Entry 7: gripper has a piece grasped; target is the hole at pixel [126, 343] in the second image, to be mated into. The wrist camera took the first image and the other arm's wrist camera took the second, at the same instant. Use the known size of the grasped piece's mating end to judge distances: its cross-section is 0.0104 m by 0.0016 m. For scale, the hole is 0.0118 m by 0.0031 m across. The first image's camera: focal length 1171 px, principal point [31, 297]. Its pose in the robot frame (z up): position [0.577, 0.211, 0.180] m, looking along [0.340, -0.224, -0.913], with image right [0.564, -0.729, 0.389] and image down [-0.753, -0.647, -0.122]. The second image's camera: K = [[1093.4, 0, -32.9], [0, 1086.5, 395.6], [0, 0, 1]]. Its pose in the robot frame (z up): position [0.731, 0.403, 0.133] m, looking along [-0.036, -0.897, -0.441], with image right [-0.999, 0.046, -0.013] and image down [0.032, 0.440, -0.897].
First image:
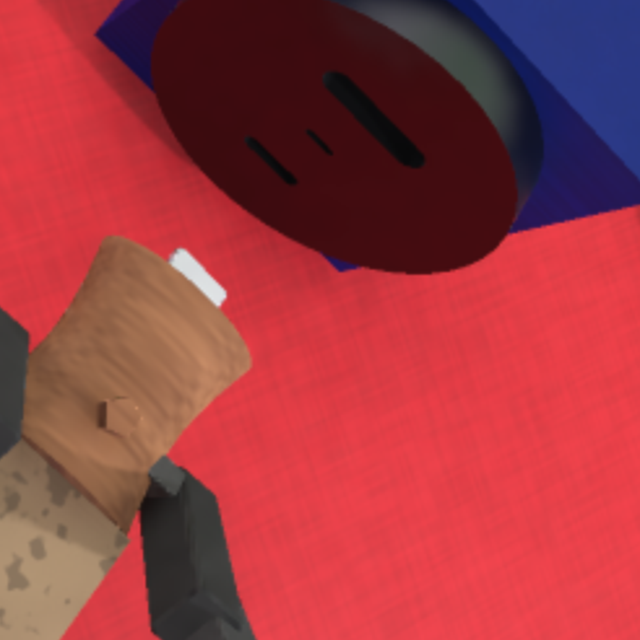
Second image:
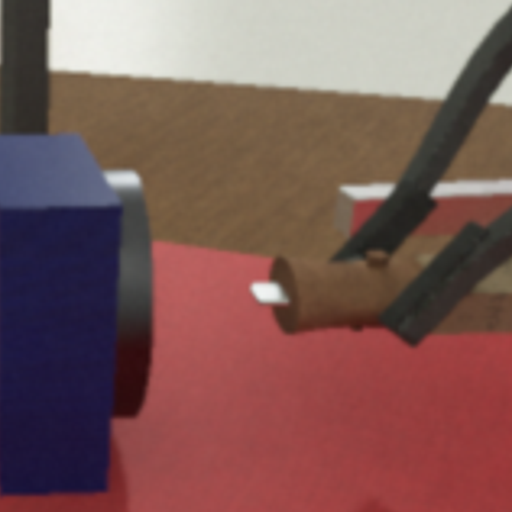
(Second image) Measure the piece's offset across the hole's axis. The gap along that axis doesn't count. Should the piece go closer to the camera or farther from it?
Farther
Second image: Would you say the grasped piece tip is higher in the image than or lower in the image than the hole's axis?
Higher
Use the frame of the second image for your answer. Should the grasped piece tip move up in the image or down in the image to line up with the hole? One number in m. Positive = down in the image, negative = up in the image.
+0.0109
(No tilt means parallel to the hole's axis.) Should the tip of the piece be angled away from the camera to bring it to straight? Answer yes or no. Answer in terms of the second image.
no
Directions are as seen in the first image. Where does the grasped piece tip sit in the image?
[202, 271]
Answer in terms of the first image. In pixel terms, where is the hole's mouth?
[271, 161]
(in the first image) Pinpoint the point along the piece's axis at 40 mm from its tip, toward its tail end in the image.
[35, 488]
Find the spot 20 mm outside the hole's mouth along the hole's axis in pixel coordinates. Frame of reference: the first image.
[208, 251]
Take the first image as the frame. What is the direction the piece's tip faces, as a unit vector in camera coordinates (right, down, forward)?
[0.60, -0.72, 0.35]
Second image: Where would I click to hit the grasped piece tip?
[255, 295]
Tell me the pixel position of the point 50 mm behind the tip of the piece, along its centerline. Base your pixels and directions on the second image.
[462, 293]
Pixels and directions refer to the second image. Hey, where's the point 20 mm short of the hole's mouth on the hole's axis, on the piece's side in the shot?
[205, 341]
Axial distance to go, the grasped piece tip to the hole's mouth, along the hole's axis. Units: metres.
0.0301 m
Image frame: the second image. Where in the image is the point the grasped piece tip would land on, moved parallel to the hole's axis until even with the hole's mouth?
[131, 299]
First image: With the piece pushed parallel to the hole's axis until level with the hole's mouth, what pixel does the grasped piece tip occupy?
[304, 123]
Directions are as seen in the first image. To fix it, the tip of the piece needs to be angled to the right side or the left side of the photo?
It needs to be angled to the left side.
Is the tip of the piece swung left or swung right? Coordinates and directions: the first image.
It's swung right.
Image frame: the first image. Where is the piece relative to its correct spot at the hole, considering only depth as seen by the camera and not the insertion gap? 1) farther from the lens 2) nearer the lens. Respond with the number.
2
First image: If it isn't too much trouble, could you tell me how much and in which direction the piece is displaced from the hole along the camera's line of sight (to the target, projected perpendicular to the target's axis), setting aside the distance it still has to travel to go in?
13.9 mm toward the camera
